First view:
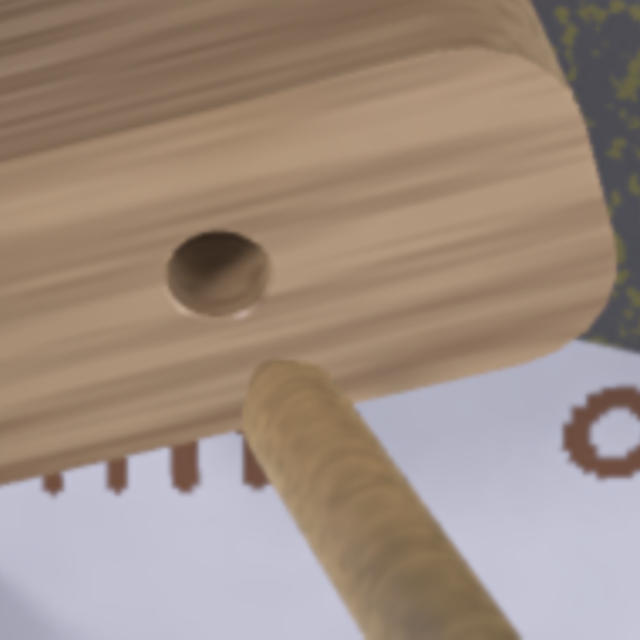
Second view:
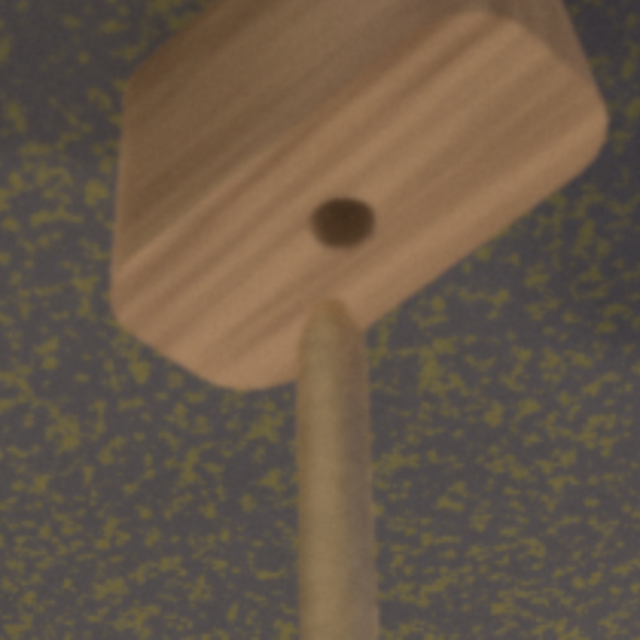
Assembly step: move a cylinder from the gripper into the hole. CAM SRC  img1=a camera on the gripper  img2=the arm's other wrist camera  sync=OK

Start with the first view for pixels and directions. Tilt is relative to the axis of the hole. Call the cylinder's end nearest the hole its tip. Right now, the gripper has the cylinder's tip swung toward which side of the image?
Left

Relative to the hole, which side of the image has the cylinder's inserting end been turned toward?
Left

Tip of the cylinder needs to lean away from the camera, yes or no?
No

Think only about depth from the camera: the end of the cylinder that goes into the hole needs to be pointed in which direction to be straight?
Toward the camera

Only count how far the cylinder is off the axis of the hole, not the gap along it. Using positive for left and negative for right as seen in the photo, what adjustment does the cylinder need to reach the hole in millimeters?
+1.8 mm

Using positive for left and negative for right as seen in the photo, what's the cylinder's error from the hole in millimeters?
-1.8 mm
